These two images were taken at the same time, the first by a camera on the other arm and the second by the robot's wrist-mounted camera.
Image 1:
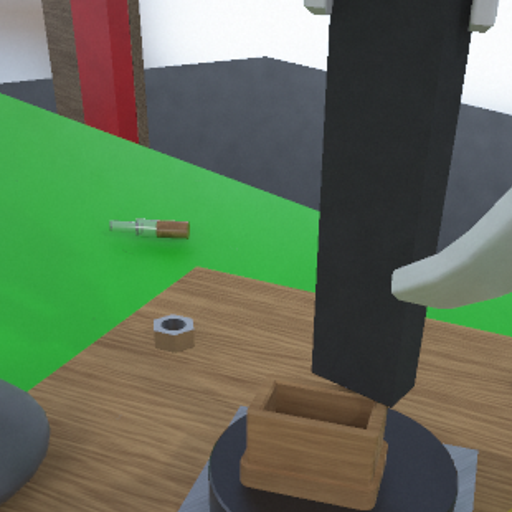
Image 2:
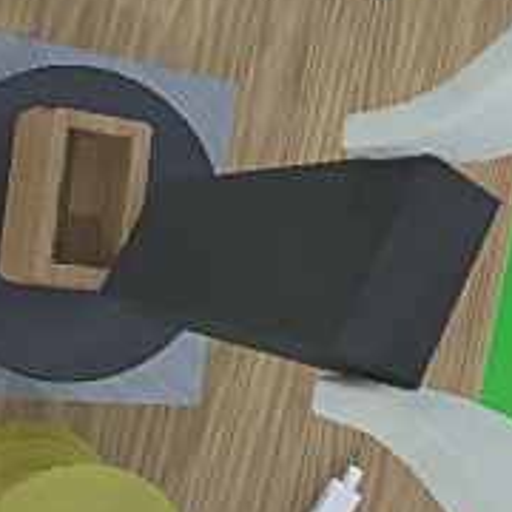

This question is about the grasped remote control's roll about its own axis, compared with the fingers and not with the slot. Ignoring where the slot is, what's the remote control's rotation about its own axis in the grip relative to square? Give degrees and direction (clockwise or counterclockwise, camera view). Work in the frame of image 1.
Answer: 22° clockwise
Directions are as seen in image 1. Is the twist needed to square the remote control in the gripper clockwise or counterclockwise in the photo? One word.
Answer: counterclockwise
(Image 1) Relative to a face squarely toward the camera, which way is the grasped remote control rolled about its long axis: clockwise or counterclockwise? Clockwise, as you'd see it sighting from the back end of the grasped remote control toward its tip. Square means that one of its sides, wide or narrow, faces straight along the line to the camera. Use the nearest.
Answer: Clockwise
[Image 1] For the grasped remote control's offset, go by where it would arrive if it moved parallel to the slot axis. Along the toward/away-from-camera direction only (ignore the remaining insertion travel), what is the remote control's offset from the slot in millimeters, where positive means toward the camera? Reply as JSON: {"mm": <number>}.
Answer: {"mm": -14.6}
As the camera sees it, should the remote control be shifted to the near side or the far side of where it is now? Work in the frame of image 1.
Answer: the near side
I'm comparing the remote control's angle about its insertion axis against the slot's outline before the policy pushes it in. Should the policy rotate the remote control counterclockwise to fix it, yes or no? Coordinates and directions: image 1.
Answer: Yes.
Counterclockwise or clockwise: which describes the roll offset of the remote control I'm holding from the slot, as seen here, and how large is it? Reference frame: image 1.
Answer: Clockwise, 22°.
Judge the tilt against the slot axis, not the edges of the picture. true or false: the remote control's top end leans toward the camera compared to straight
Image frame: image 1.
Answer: true
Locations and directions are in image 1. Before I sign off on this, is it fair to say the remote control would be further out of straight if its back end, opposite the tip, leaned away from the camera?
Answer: No
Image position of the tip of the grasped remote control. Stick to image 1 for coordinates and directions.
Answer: (362, 382)
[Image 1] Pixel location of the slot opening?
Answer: (320, 403)
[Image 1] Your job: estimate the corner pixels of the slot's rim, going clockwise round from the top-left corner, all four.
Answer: (277, 381), (375, 399), (366, 427), (262, 408)
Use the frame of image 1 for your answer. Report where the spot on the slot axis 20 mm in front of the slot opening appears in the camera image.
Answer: (324, 350)
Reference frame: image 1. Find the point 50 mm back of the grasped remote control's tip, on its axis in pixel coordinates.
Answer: (376, 245)
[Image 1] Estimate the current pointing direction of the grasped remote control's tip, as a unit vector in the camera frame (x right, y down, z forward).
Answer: [-0.06, 0.77, 0.63]
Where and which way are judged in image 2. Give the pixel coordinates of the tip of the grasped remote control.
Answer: (151, 250)
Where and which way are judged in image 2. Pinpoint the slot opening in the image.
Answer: (94, 199)
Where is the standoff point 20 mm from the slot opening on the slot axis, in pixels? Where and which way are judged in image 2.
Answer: (122, 198)
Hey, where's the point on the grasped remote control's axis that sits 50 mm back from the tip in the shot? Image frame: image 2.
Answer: (225, 256)
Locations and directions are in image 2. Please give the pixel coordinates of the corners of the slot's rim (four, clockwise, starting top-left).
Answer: (69, 126), (134, 138), (119, 270), (53, 263)
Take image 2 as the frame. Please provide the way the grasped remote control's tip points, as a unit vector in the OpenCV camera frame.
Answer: [-0.42, -0.01, 0.91]
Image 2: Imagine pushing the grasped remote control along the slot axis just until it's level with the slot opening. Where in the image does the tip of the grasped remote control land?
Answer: (150, 250)
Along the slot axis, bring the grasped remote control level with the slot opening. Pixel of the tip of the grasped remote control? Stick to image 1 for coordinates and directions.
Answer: (362, 384)
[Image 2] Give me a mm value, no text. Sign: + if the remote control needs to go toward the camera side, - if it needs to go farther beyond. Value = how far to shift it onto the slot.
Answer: 15.3
